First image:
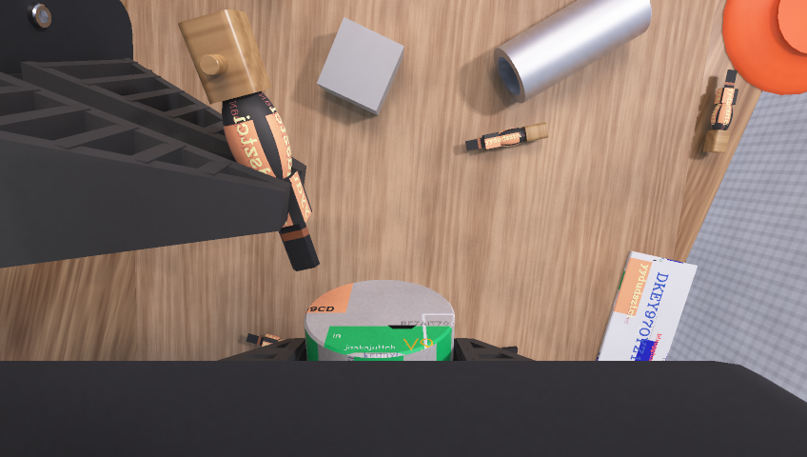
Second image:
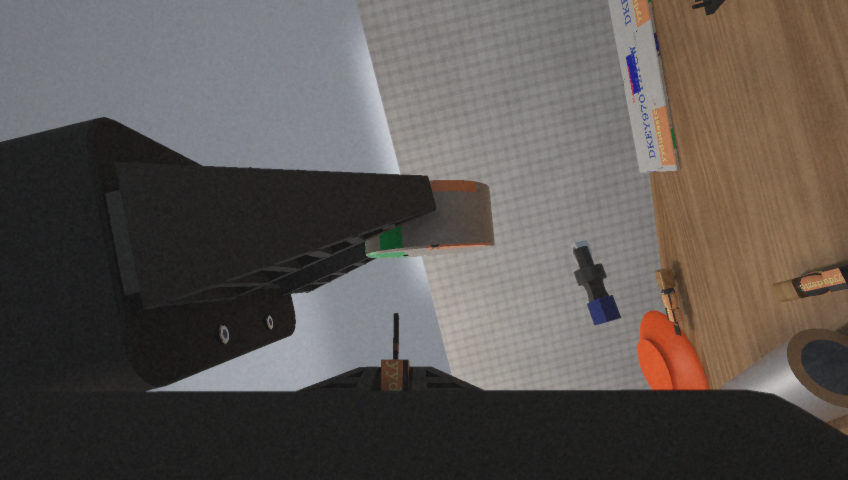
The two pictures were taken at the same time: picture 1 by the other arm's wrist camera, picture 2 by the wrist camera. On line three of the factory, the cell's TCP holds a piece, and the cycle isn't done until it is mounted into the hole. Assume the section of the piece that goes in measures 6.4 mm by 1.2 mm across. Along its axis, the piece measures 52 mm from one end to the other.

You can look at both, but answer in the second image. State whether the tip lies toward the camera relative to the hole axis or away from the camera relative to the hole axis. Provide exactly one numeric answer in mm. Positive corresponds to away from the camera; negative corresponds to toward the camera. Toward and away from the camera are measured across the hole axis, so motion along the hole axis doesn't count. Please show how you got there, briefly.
The second image: tip at (396, 314), hole at (405, 255)
The first image: tip at (306, 268), hole at (402, 326)
Let g be the gap along the axis, d the offset away from the second image's camera, and s the offset to the right in the second image
s ≈ -4.0 mm
In the second image it looks 15.4 mm out along the axis: 1.0 g + 0.06 d = 15.4
In the first image it looks -21.5 mm across the axis (right is positive): 1.0 d + 0.06 s = -21.5
Solving: g = 16.7 mm, d = -21.3 mm
Final answer: -21.3

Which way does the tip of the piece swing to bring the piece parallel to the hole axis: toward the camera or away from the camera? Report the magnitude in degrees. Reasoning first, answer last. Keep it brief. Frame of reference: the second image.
If it were straight, the piece would be seen about 94° from end-on
It's seen about 81° from end-on
Its back end leans 94 - 81 = 13° toward the camera, so its tip points away from the camera
Final answer: 13° toward

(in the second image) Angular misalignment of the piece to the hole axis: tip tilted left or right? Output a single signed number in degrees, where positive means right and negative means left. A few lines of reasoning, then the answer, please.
Tip at (396, 314)
10 mm back along its center line: (395, 353)
If it were straight, that would be at (399, 353)
The difference has a component of 3.4 px left
At about 3.87 px/mm, that's 3.4 / 3.87 = 0.9 mm
Its back end leans asin(0.9 / 10) = 5° that way, so its tip points right
Final answer: +5

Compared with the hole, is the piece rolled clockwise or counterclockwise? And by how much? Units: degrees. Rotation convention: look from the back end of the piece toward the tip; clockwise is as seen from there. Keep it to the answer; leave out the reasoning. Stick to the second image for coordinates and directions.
1° clockwise
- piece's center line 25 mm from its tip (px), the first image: (266, 161)
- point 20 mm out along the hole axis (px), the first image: (401, 250)
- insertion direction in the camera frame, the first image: [0.00, 0.95, 0.32]
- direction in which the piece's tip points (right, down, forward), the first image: [0.23, 0.90, 0.38]
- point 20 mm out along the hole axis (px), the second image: (410, 319)
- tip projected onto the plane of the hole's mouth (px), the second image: (391, 251)
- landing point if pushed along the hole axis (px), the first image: (311, 333)

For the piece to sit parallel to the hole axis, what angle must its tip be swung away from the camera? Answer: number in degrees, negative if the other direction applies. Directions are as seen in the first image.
-3

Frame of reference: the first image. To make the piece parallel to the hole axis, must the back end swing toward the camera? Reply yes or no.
no
